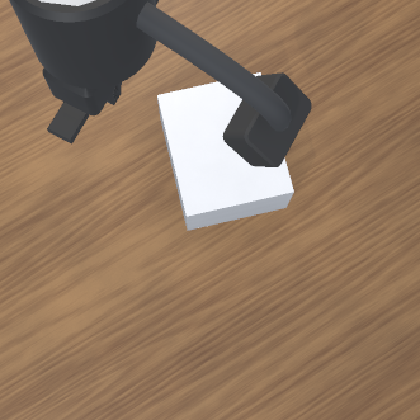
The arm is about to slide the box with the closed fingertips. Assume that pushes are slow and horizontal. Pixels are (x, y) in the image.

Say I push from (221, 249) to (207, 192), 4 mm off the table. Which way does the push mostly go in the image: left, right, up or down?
up

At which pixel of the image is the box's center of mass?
(223, 153)

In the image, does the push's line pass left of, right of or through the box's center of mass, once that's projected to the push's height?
Left of it

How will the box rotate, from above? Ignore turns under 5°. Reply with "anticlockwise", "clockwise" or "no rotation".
clockwise
